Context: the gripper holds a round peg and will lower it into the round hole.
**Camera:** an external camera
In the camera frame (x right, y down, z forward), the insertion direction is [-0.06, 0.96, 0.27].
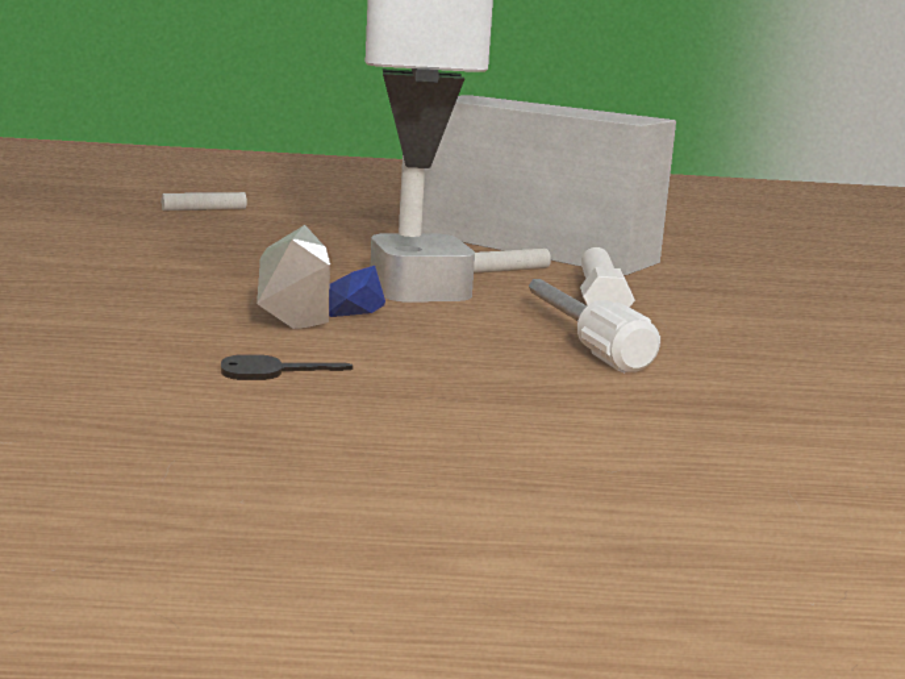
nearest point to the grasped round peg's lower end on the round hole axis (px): [409, 234]
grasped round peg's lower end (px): [409, 234]
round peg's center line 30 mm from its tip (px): [412, 179]
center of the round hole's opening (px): [408, 248]
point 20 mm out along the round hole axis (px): [410, 212]
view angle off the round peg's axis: 78 degrees
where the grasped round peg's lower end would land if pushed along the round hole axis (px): [409, 248]

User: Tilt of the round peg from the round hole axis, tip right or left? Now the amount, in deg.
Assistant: 0 degrees
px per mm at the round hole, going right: 1.8

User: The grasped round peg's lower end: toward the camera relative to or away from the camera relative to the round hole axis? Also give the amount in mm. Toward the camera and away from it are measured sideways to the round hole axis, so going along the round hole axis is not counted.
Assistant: Can't tell exactly from this view: somewhere between 10.0 mm toward and 4.0 mm away. A closer look or another angle would help.

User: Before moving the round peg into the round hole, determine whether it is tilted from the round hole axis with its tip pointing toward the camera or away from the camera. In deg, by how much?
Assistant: 0 degrees
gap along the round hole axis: 7.9 mm
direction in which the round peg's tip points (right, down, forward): [-0.06, 0.96, 0.27]
